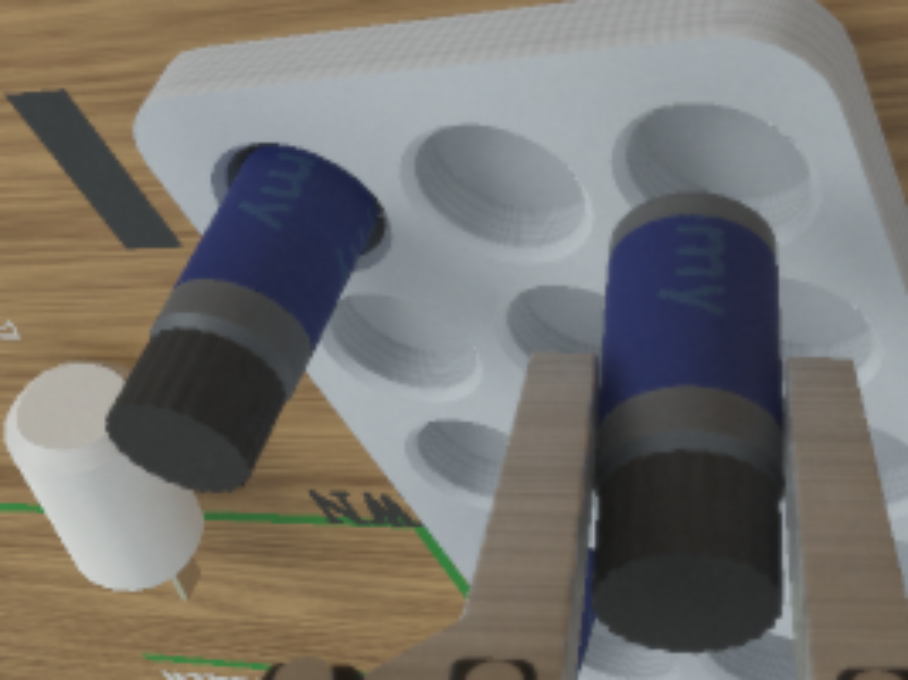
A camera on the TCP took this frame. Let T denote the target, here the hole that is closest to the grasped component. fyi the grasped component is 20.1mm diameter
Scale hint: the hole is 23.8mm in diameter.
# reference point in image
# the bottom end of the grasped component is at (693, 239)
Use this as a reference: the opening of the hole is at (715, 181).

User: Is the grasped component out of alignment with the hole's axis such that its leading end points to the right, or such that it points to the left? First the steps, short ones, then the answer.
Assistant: Leading end at (693, 239)
30 mm back along its center line: (689, 442)
If it were straight, that would be at (630, 444)
The difference has a component of 55.9 px to the right
At about 9.29 px/mm, that's 55.9 / 9.29 = 6.0 mm
Its rear end leans asin(6.0 / 30) = 12° that way, so its leading end points to the left
Answer: Left
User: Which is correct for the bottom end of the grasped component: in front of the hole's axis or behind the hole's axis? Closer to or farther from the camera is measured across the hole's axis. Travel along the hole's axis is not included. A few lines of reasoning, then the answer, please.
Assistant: Leading end at (693, 239), hole at (715, 181)
Gap along the axis ≈ 10.8 mm
Pushed straight in, it lands at (712, 174)
Its miss has a component of 5.9 px toward the viewer
Scale that way ≈ 5.36 px/mm
Offset = 5.9 / 5.36 = 1.1 mm
Answer: In front
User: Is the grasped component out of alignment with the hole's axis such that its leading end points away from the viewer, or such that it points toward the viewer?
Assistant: Away
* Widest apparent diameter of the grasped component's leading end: 133 px
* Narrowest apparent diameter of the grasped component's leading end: 91 px
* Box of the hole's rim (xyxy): [622, 112, 808, 245]
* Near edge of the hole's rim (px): (734, 118)
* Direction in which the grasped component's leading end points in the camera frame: [0.03, -0.73, 0.69]
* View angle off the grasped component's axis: 47 degrees
